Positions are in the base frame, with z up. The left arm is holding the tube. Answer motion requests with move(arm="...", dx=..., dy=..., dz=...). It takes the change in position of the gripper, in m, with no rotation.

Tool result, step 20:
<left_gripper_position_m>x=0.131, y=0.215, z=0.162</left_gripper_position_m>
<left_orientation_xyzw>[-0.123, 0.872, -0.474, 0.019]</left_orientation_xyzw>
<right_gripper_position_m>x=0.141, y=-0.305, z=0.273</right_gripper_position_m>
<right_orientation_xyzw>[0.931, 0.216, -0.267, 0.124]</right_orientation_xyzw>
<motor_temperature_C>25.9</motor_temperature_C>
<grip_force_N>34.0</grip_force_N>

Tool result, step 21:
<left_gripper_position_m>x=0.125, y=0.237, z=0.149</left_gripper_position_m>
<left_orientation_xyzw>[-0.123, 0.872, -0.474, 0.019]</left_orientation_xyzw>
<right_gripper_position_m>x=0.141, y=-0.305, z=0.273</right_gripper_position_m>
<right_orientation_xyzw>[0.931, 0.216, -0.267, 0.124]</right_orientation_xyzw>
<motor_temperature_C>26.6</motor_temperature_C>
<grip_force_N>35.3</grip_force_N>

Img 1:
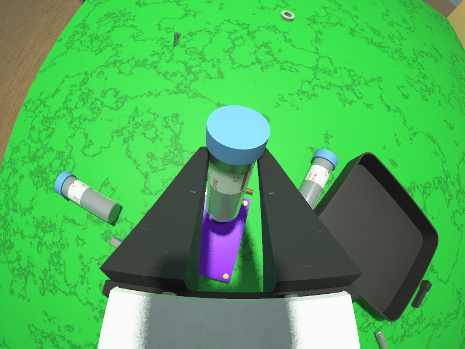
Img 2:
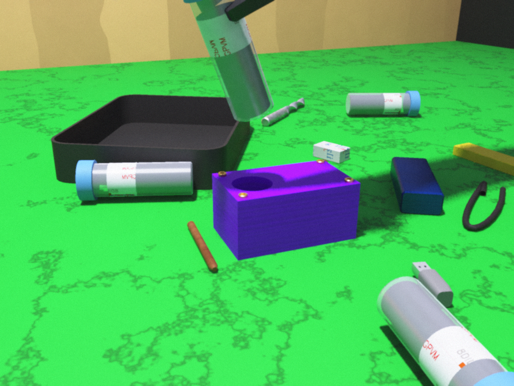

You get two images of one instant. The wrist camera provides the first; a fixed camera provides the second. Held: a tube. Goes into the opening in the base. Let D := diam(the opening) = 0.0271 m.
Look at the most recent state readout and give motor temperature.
26.6 C
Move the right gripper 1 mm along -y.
move(arm="right", dx=0.000, dy=-0.001, dz=0.000)
